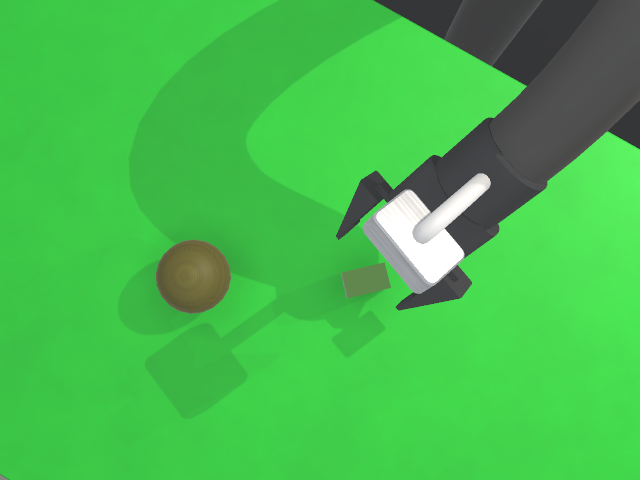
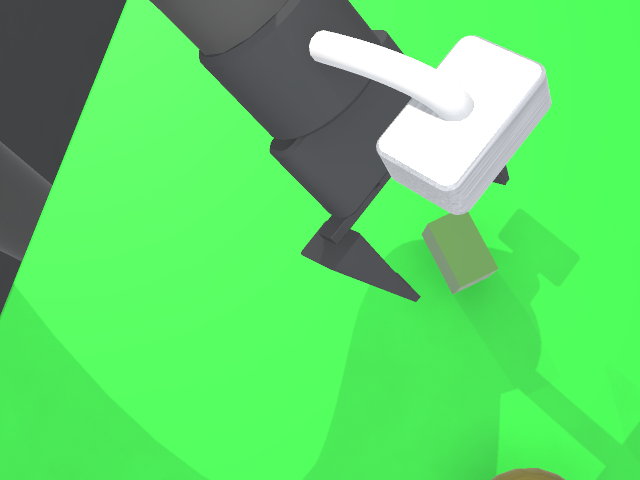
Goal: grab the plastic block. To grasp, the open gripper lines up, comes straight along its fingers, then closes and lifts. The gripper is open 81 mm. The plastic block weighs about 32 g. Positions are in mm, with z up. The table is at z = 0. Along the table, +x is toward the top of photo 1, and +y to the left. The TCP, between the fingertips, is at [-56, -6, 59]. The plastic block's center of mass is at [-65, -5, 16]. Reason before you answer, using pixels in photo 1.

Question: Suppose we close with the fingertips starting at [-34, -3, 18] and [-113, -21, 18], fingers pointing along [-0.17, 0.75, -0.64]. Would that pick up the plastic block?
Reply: Open fingertips: [363, 249] and [381, 328]
Their height above the table: 18 mm
Way in: clear.
The fingers overlap it by 22 mm from their tips.
Width at the pads: 27 mm
Once gripped, the pads press on it head-on.
Weight: about 32 g
Center of mass: [365, 280]
The pads can hold that.
Answer: Yes.
